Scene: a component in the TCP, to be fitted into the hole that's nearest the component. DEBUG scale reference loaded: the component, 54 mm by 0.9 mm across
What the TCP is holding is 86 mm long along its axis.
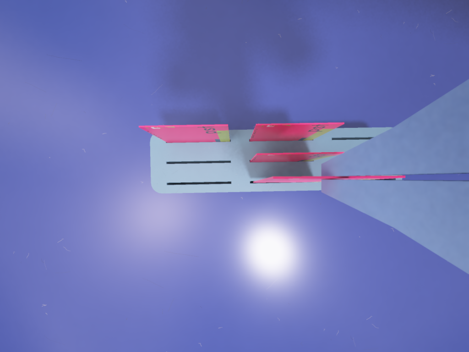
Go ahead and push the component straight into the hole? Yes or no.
No. Swing the component's tail end 2.1 degrees down in the image, pivoting on its tip. Shift the component 1.3 mm left. Then guide it straight in.
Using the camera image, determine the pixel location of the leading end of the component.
(286, 181)
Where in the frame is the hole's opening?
(282, 181)
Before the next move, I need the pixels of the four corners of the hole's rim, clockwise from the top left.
(250, 181), (313, 179), (313, 182), (250, 183)
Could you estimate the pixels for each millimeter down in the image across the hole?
1.2
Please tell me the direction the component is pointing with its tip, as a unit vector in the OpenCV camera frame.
[-0.02, 0.03, 1.00]
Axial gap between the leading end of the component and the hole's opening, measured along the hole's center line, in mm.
Can't tell exactly from nearly end-on: about 0 to 13 mm. A look from the side would help.
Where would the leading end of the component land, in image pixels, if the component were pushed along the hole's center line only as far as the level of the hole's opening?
(283, 181)
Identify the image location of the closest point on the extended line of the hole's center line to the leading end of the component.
(284, 181)
